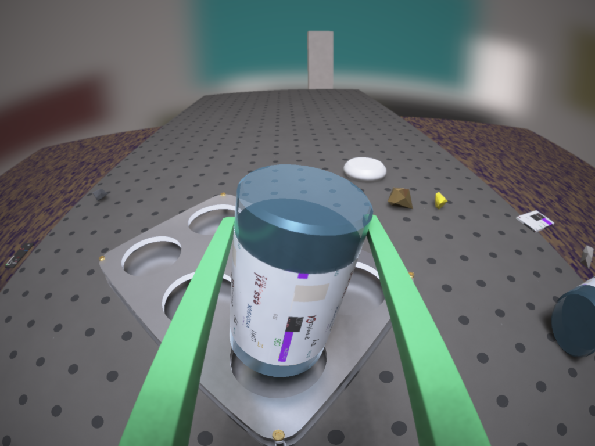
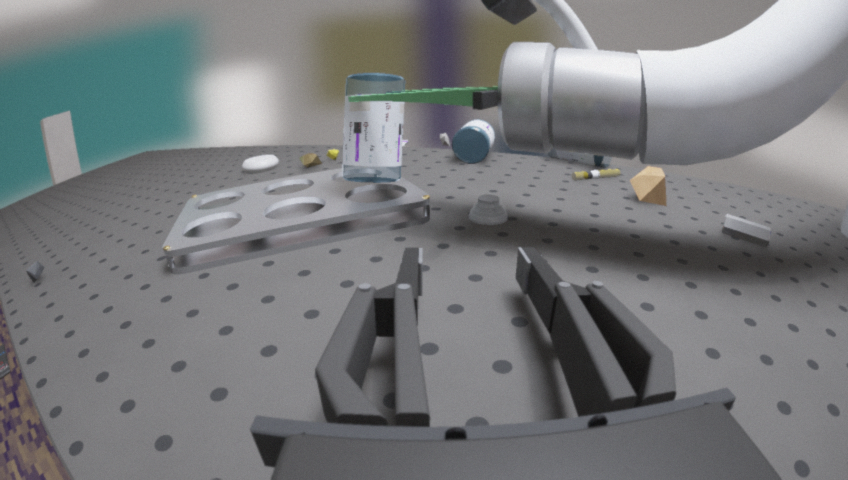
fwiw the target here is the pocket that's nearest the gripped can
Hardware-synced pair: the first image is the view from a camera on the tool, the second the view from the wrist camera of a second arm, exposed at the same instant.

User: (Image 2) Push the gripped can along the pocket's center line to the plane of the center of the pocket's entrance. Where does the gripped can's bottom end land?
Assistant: [372, 192]
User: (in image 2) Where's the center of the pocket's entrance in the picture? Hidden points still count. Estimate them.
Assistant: [375, 192]
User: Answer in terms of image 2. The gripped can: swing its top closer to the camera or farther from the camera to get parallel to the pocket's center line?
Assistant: Closer
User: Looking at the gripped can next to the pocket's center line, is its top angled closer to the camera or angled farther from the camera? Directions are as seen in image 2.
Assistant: Farther
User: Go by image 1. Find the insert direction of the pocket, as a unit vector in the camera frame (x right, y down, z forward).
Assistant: [0.02, 0.84, 0.54]
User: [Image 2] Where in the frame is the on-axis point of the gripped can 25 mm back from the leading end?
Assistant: [372, 149]
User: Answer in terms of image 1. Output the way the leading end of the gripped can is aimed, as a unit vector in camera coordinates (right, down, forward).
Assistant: [-0.16, 0.83, 0.54]
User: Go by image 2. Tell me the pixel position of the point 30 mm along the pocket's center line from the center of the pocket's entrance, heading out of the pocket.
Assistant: [373, 157]
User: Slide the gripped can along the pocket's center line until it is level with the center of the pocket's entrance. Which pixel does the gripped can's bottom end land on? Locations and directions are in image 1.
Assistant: [278, 350]
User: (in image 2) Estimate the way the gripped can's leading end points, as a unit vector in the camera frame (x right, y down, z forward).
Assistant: [-0.05, 0.96, 0.26]
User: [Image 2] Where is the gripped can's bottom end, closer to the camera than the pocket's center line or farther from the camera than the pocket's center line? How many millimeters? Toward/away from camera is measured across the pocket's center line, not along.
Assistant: 2 mm farther
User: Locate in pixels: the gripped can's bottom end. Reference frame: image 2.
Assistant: [371, 179]
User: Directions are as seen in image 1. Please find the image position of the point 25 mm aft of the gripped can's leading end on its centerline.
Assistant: [283, 307]
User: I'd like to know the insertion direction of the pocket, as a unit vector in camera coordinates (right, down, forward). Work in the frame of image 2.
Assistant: [0.04, 0.91, 0.42]
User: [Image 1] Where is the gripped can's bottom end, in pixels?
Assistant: [276, 338]
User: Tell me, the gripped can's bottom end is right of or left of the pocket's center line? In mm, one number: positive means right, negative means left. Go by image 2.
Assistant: -3
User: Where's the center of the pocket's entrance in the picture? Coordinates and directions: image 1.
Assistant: [277, 355]
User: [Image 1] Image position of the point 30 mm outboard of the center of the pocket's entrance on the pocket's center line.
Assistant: [273, 320]
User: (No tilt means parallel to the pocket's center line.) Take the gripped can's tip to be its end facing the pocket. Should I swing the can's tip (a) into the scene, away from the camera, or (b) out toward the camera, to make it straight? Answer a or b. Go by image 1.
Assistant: b
